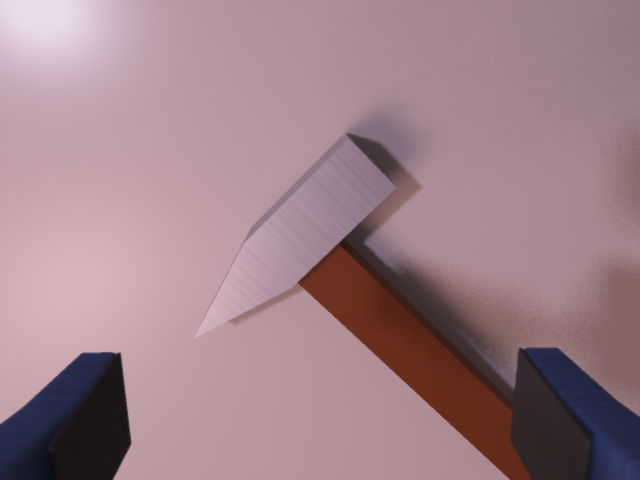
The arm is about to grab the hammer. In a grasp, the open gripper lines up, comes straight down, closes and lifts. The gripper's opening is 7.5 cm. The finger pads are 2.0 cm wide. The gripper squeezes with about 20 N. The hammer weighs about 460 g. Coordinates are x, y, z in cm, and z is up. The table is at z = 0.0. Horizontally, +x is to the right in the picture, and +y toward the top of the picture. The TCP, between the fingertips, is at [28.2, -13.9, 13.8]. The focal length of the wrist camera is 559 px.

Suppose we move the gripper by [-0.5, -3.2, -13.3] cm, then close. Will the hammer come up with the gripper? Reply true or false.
false

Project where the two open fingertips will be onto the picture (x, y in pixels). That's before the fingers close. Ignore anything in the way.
[221, 298] and [392, 296]

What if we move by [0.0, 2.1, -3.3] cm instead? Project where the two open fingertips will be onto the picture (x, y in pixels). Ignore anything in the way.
[162, 244] and [474, 241]

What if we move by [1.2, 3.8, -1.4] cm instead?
[192, 194] and [569, 190]

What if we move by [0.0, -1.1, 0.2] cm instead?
[129, 454] and [511, 450]

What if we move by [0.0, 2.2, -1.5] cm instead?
[139, 265] and [500, 262]

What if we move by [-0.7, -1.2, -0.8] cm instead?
[110, 428] and [463, 424]

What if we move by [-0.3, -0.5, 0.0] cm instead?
[113, 422] and [495, 417]
